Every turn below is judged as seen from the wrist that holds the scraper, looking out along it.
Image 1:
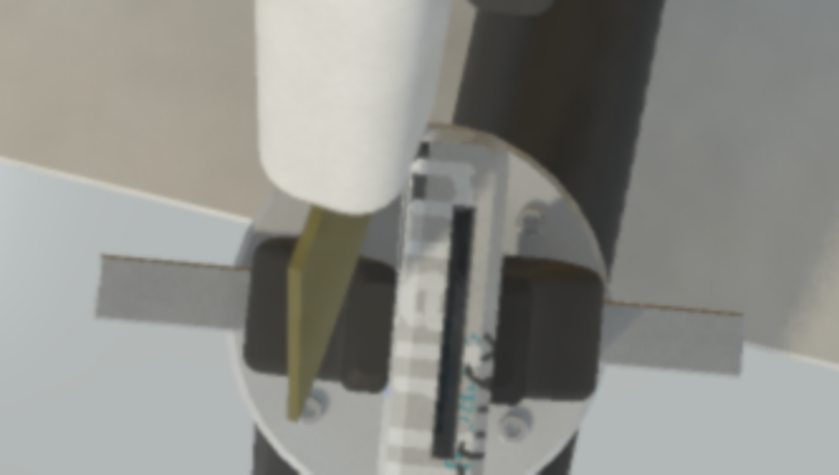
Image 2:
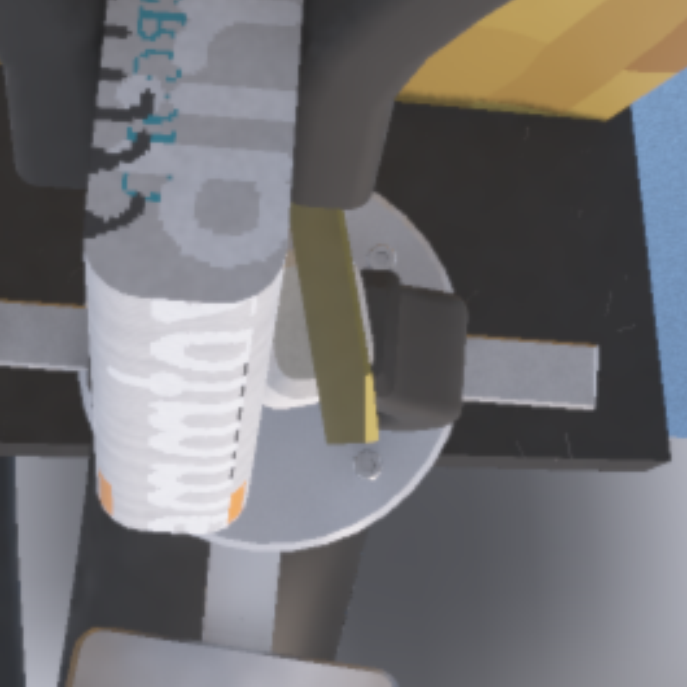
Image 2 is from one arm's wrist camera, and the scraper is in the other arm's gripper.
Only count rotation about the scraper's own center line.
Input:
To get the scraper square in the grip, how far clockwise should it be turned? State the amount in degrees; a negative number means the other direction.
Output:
-14
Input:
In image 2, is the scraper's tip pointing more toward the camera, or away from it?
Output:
Toward
